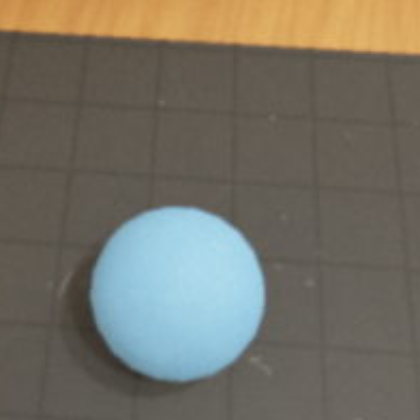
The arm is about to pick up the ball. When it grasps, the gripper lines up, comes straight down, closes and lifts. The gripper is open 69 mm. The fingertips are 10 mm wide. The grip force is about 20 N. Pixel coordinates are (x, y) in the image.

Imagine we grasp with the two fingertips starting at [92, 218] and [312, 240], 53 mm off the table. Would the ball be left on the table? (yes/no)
yes
